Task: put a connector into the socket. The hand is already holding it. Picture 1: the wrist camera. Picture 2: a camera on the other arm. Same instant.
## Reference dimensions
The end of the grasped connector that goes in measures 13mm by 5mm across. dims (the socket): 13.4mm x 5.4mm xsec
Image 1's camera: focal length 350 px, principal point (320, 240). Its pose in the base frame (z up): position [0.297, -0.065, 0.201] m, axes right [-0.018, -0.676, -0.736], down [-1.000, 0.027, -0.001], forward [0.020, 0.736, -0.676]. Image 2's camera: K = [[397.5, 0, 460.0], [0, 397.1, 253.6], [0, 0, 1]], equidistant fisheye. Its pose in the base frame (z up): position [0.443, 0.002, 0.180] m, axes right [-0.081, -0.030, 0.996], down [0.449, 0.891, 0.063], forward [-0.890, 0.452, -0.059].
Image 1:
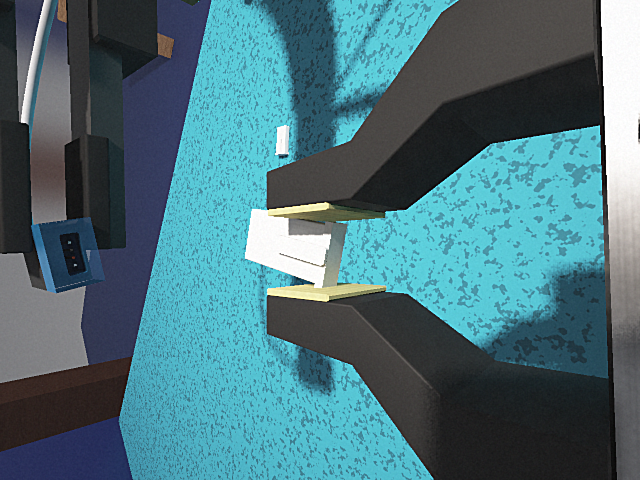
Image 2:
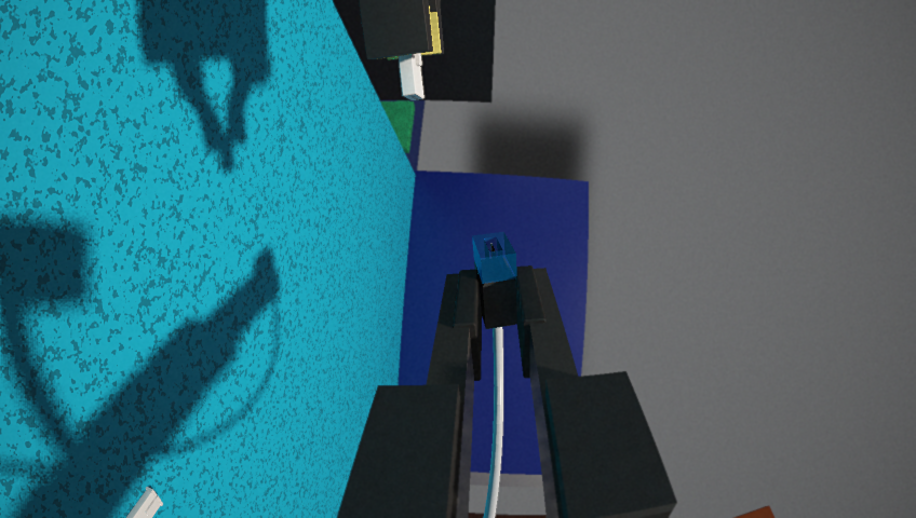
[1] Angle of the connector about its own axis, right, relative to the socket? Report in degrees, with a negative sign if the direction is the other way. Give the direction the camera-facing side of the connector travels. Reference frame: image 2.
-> -12.7
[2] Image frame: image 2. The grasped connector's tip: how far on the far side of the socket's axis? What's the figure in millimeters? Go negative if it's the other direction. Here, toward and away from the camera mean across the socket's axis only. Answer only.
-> -1.6
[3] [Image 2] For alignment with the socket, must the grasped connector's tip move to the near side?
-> No
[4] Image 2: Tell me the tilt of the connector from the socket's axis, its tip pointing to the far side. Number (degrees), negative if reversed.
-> -13.1
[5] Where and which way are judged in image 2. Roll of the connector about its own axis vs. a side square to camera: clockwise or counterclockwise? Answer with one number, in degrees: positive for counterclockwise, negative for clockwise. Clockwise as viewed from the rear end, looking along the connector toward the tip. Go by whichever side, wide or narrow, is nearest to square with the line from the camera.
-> -12.6
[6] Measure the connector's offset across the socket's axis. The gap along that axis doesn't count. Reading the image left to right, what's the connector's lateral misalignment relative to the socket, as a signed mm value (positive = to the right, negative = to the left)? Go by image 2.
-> -24.6 mm
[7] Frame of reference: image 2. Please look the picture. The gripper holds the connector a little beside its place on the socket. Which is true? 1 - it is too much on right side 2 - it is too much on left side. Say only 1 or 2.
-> 2
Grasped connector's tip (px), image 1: (255, 234)
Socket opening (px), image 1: (73, 253)
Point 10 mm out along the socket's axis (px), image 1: (83, 253)
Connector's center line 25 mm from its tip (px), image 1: (331, 255)
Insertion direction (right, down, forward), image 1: [-0.76, 0.03, 0.65]
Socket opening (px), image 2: (493, 244)
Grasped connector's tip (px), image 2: (413, 97)
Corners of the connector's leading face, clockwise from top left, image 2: (402, 95), (416, 93), (424, 98), (411, 100)
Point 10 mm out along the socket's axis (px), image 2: (491, 221)
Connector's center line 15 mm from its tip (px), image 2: (409, 58)
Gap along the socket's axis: 61.3 mm
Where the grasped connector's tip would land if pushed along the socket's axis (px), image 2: (432, 251)
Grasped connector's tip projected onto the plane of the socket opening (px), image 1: (150, 240)
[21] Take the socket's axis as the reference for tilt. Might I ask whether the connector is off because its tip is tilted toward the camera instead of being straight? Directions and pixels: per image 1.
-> Yes
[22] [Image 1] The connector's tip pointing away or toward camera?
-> toward
